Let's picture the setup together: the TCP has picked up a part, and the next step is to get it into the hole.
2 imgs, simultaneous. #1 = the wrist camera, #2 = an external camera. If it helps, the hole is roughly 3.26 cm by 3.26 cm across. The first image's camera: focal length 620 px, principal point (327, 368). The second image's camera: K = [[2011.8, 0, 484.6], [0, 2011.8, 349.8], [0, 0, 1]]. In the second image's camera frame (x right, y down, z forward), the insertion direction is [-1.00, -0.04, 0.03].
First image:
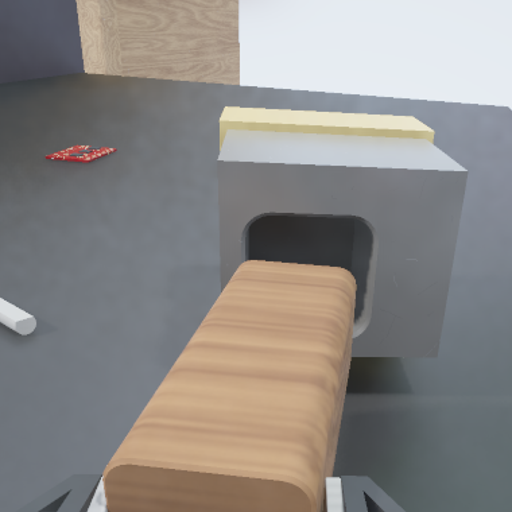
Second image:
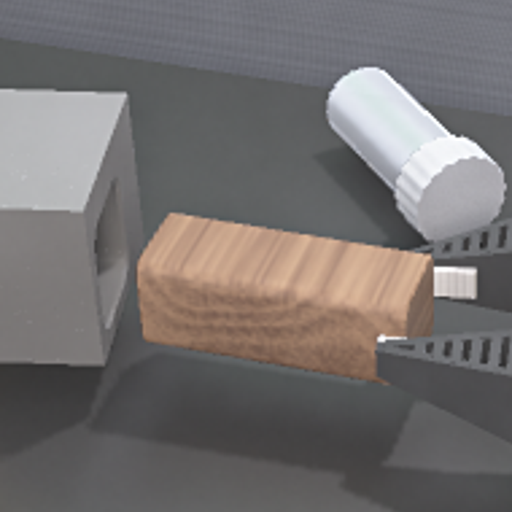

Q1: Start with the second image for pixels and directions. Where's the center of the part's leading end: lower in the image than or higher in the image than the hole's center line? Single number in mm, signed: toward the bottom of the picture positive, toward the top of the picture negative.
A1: +6
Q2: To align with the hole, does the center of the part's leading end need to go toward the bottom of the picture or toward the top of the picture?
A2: up
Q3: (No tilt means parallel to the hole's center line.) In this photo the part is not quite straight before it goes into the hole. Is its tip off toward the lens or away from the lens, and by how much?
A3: Away from the lens, 9°
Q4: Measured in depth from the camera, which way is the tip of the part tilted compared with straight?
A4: Away from the camera
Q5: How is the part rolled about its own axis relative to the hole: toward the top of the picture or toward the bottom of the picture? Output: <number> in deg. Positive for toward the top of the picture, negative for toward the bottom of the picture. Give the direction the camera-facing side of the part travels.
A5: -1
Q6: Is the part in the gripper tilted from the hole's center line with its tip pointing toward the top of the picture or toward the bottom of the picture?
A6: up
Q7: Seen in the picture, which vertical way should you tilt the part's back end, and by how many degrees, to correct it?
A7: Up, 7°
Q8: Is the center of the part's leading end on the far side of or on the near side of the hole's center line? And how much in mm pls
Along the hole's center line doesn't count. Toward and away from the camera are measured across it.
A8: 0 mm
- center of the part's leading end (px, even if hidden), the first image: (295, 318)
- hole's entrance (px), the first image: (308, 280)
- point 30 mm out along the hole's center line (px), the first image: (317, 331)
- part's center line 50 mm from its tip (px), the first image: (250, 439)
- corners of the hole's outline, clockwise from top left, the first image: (244, 215), (377, 220), (365, 337), (245, 335)
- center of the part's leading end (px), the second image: (157, 276)
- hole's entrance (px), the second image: (112, 252)
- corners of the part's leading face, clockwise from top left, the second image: (171, 209), (179, 287), (143, 345), (134, 265)
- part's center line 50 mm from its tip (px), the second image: (329, 306)
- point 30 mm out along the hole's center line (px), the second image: (219, 256)
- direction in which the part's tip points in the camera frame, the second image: [-0.97, -0.17, 0.18]
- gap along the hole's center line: 13 mm
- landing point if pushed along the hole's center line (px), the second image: (111, 275)
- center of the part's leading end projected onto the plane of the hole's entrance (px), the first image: (292, 297)
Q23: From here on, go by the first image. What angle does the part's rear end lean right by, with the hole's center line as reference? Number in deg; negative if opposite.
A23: -11
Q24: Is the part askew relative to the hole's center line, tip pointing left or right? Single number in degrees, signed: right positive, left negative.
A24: +11
